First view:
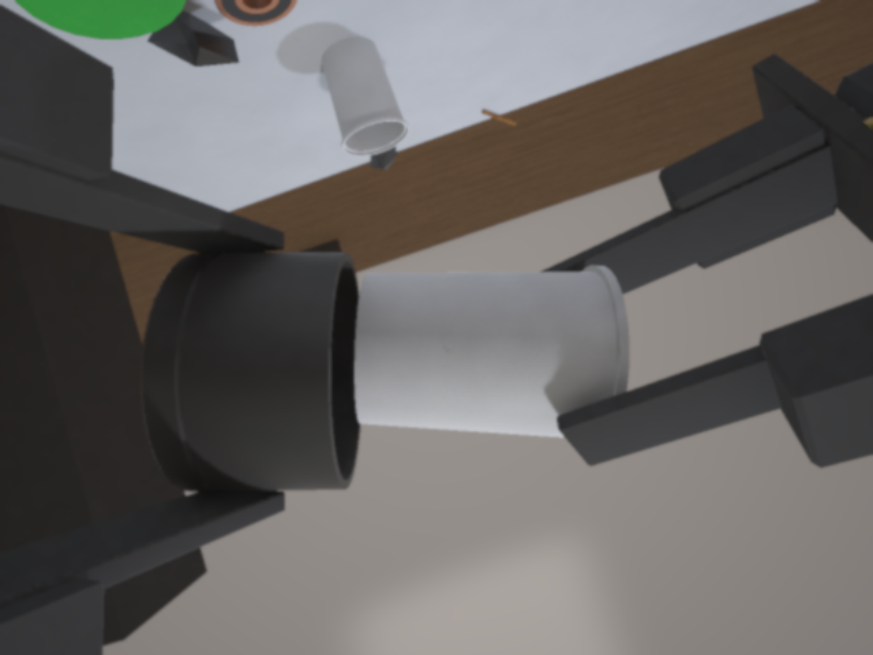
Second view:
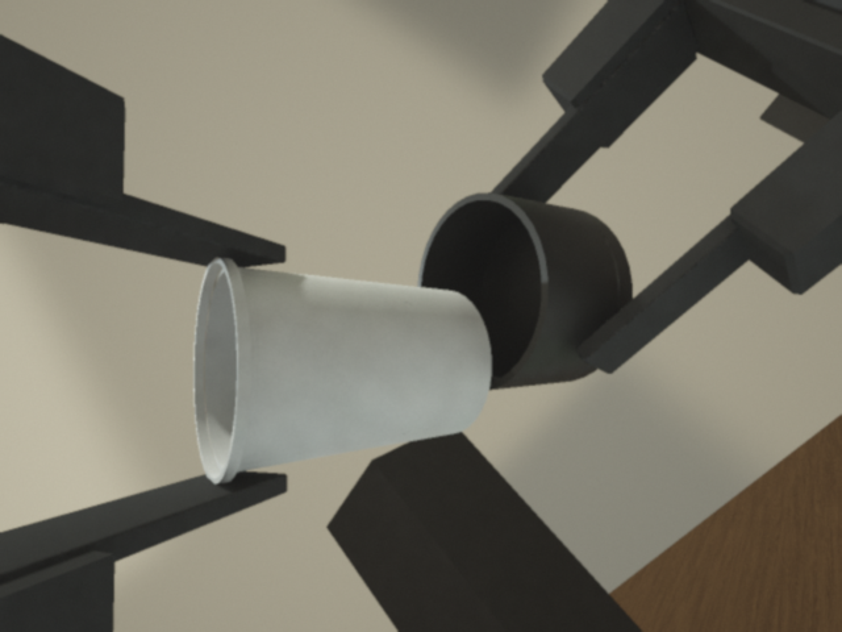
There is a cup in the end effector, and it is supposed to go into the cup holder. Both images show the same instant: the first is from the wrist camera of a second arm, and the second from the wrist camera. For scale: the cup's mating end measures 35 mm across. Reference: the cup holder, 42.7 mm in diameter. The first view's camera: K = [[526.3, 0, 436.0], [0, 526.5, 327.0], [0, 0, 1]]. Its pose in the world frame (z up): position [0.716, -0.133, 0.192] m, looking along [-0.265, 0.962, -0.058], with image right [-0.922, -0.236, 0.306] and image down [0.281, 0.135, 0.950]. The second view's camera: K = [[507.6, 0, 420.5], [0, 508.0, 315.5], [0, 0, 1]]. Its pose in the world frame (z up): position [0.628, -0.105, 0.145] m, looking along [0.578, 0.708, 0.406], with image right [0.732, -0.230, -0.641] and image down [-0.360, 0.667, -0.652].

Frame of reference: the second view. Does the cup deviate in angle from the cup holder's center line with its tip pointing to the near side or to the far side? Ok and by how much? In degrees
2° to the near side
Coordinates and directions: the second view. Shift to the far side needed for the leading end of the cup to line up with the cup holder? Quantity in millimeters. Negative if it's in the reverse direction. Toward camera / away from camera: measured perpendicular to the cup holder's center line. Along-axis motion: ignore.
-9.7
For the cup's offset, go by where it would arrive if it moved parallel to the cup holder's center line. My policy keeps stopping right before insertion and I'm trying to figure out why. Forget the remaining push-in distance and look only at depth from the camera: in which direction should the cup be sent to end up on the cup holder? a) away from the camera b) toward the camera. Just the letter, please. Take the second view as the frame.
b
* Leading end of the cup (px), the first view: (364, 347)
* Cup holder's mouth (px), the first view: (349, 368)
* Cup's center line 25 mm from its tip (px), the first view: (471, 351)
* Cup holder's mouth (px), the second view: (472, 292)
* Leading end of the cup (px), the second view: (445, 361)
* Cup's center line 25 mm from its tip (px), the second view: (353, 364)
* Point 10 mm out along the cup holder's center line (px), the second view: (437, 291)
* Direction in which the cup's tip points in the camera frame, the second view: [0.84, 0.02, 0.54]
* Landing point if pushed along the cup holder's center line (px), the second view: (447, 361)
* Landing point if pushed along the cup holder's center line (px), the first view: (361, 347)
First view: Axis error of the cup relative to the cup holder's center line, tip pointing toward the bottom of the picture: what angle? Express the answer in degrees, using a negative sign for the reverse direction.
-2
